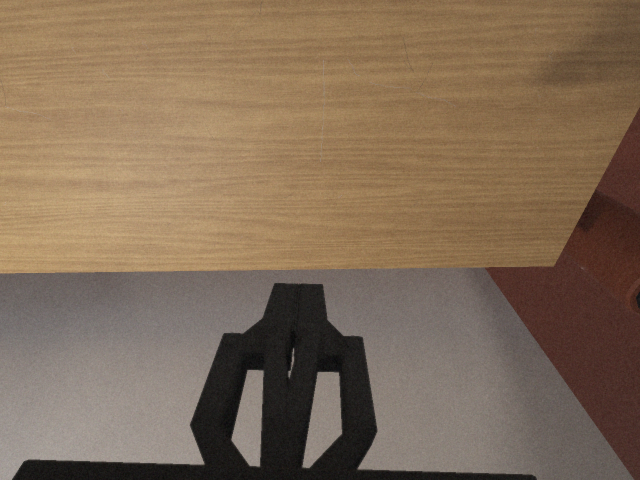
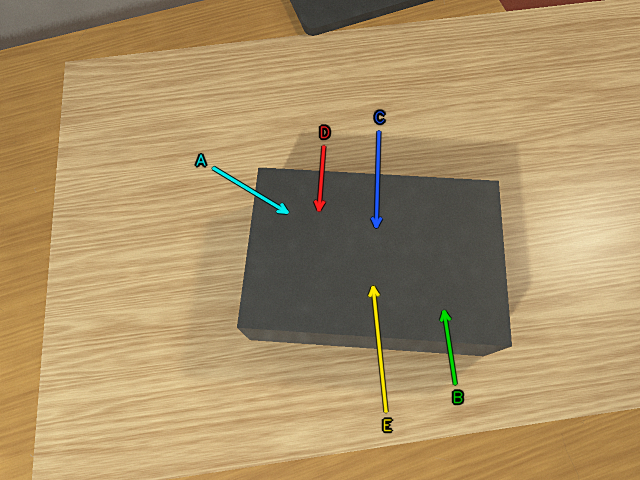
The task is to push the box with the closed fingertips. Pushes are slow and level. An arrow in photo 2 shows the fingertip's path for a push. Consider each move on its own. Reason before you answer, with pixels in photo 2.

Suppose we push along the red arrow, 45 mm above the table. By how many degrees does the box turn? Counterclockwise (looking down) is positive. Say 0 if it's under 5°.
Center of mass: (371, 262)
Path: (323, 146) to (318, 209)
Looking along the push, its line passes 37 mm right of the center of mass.
Pushing on the right turns it counterclockwise.
Answer: 17

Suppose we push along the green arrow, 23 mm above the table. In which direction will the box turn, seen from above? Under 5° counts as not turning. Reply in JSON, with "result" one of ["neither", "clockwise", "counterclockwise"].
Center of mass: (371, 262)
Path: (455, 383) to (444, 311)
Looking along the push, its line passes 44 mm right of the center of mass.
Pushing on the right turns it counterclockwise.
Answer: {"result": "counterclockwise"}
